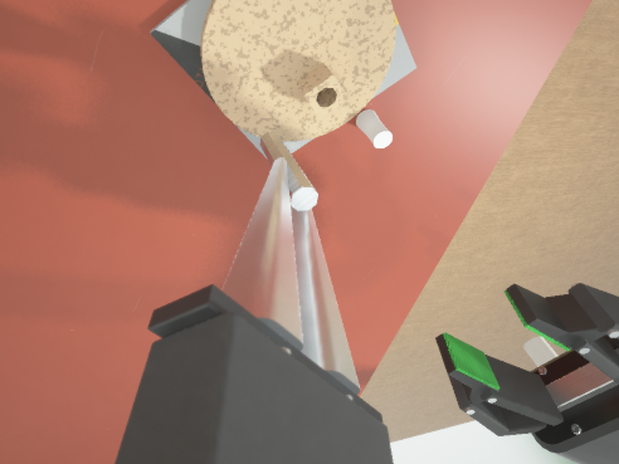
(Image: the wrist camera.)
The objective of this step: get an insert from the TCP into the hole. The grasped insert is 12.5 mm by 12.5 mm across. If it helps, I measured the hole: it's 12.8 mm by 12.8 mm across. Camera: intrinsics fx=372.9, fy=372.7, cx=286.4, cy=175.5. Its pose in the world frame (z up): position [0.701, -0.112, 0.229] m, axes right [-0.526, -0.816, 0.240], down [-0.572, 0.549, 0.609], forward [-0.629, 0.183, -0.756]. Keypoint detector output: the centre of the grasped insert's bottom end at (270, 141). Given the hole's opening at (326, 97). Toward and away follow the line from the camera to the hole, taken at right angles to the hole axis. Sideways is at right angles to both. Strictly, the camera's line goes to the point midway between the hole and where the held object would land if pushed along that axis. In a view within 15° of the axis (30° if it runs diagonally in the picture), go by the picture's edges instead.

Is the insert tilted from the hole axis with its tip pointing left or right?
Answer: Left
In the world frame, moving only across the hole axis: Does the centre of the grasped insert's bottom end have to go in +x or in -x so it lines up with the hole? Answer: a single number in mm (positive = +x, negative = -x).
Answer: -0.1
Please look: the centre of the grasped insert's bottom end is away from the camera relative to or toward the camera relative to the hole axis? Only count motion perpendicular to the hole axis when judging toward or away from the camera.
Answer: Away
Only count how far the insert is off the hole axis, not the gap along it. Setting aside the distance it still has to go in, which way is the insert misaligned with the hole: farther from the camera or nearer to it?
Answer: Farther
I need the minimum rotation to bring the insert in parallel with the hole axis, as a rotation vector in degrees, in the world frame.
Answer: [-7, -9, 0]
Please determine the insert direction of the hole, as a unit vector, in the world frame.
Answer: [0.00, 0.00, -1.00]
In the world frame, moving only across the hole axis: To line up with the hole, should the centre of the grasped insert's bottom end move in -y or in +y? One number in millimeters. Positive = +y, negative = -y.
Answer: -43.6
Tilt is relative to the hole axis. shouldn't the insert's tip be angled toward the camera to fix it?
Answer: yes
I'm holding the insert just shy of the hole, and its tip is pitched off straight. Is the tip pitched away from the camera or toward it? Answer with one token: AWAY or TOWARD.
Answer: AWAY
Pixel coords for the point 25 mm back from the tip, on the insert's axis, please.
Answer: (279, 156)
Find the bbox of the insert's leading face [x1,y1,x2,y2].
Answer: [259, 131, 280, 150]
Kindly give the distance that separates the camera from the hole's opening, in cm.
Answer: 23.3 cm
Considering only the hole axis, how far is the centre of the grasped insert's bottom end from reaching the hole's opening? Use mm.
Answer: 3.7 mm
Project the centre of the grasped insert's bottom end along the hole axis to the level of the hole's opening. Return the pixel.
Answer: (268, 138)
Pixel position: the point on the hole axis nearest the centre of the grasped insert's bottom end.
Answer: (328, 100)
